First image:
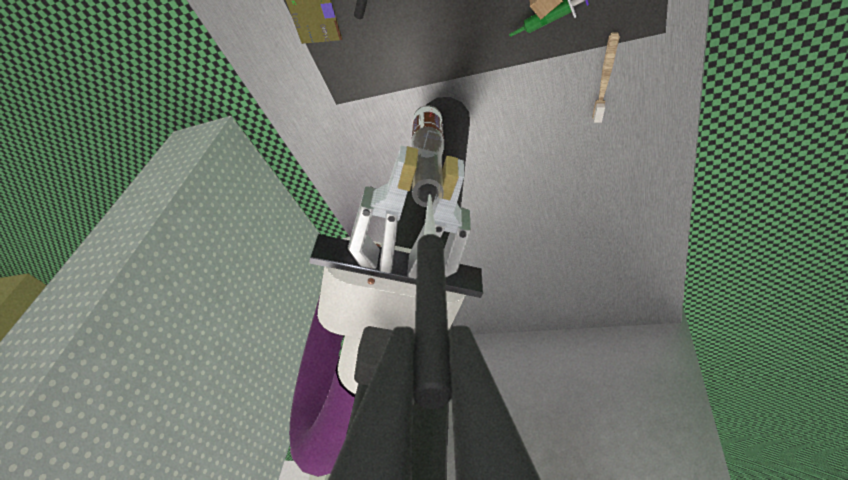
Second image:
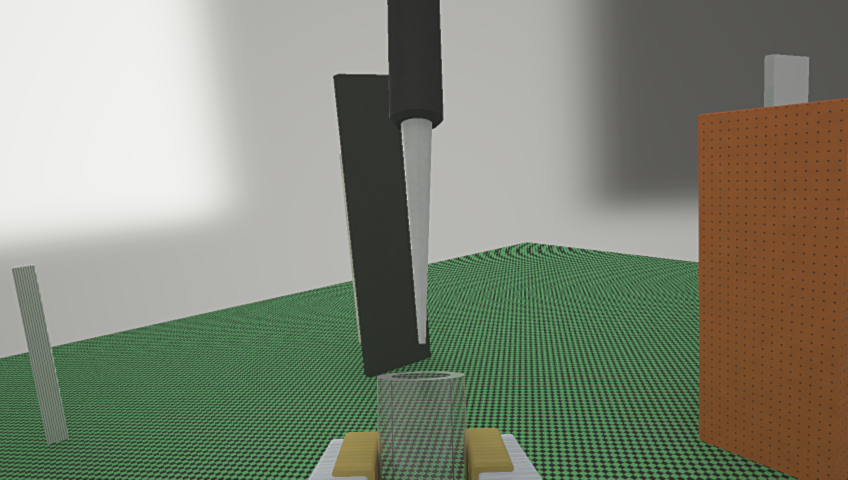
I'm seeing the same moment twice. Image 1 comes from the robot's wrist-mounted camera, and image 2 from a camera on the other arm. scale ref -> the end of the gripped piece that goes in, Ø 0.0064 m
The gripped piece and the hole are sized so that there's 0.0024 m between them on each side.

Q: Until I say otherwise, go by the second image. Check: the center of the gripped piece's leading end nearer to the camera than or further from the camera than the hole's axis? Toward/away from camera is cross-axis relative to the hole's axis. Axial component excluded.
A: further
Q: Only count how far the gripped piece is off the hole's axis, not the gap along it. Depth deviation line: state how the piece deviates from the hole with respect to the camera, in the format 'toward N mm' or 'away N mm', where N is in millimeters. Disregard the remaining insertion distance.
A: away 1.9 mm
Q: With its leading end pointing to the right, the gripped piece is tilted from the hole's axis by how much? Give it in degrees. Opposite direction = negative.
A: 0
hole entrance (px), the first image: [427, 193]
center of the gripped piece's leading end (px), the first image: [429, 195]
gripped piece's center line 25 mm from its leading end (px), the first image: [430, 220]
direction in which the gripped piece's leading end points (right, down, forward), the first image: [0.00, -0.55, 0.84]
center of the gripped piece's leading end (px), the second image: [422, 343]
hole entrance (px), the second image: [420, 375]
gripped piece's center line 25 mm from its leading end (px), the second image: [419, 216]
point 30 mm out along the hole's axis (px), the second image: [416, 219]
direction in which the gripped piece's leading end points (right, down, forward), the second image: [0.03, 0.99, -0.15]
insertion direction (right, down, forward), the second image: [0.03, 0.99, -0.15]
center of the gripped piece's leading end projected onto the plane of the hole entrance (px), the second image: [423, 374]
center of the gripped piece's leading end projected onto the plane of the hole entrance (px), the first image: [429, 190]
